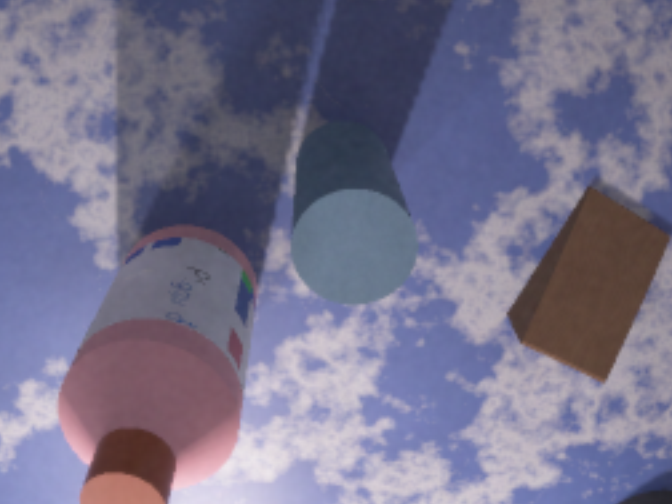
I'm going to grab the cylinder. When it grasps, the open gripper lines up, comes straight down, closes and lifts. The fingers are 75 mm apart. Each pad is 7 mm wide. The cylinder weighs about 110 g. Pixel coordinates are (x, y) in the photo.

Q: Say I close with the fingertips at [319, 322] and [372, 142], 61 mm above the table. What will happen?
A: It's held firmly, and lifts cleanly.
